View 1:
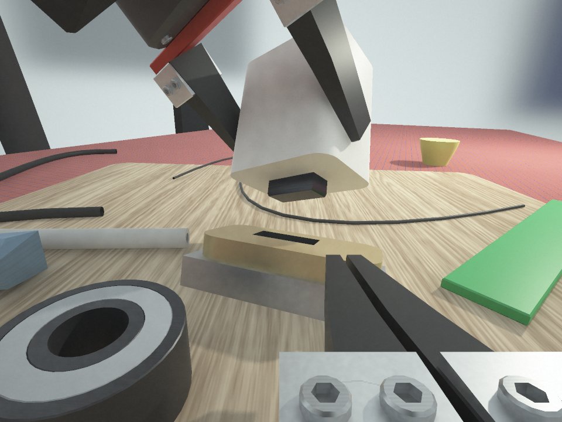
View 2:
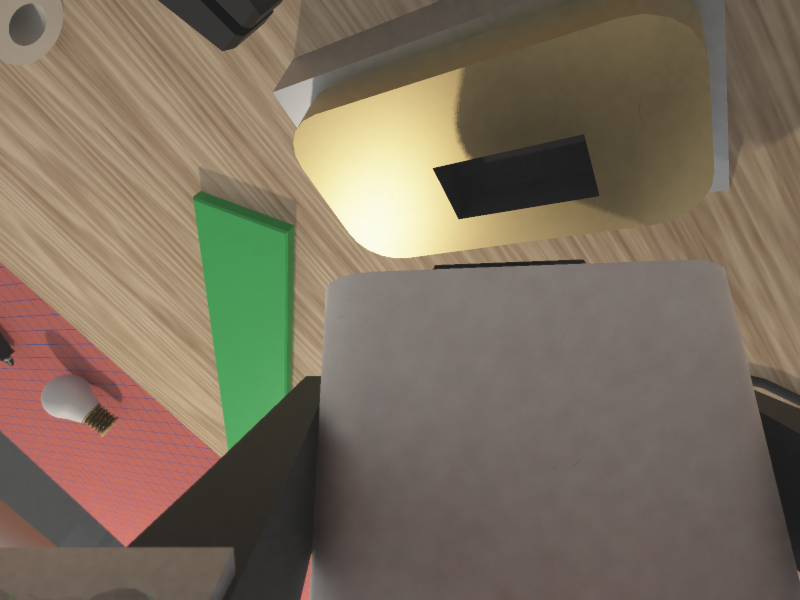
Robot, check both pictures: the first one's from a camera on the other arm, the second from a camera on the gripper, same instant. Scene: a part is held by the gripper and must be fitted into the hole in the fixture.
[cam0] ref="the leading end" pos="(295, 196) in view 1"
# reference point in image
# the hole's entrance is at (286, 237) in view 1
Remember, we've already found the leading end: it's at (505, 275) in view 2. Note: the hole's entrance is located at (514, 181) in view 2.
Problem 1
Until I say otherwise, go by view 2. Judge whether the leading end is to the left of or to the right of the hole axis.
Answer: Right
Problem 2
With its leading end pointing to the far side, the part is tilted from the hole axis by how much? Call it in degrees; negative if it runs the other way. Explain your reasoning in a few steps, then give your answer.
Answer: If it were straight, the part would be seen about 51° from end-on
It's seen about 67° from end-on
Its back end leans 67 - 51 = 16° to the far side, so its leading end points to the near side
Final answer: -16
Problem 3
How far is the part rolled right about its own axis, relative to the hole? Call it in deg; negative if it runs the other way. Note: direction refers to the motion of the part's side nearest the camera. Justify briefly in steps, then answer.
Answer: Across its leading end, its midline runs from (436, 277) to (575, 272)
Matched to the hole, that would run from (442, 287) to (576, 261)
So it's rolled about 23° right
Final answer: 23
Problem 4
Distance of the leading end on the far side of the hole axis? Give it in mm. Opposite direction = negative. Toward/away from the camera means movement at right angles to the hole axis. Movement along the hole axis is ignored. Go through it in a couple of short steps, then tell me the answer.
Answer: View 2: leading end at (505, 275), hole at (514, 181)
View 1: leading end at (295, 196), hole at (286, 237)
Let g be the gap along the axis, d the offset away from view 2's camera, and s the offset to the right in view 2
s ≈ 1.5 mm
In view 2 it looks 16.3 mm out along the axis: 0.66 g + 0.75 d - 0.01 s = 16.3
In view 1 it looks 19.4 mm out along the axis: 0.98 g + 0.14 d + 0.12 s = 19.4
Solving: g = 18.9 mm, d = 5.1 mm
Final answer: 5.1
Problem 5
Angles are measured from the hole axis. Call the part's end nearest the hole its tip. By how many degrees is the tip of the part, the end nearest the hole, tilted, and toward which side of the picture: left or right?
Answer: 13° to the left
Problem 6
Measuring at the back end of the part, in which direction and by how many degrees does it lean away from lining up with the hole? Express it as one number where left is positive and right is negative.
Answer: -13°
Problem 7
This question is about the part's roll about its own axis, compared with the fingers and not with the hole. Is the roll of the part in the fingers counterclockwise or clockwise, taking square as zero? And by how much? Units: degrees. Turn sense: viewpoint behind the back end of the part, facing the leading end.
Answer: 5° counterclockwise
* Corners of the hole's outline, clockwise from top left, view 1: (251, 234), (263, 230), (320, 240), (313, 245)
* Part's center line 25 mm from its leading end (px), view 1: (300, 148)
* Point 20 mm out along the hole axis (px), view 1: (291, 194)
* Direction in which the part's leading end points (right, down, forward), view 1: [-0.11, 0.96, -0.25]
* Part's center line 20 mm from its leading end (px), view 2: (513, 386)
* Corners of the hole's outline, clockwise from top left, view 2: (432, 168), (584, 134), (599, 196), (458, 219)
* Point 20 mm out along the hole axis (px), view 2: (499, 260)
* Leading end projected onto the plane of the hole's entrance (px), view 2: (518, 202)
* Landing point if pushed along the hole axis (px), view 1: (291, 236)
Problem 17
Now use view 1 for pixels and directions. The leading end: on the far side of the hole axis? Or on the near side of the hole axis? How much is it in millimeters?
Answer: 4.9 mm to the far side
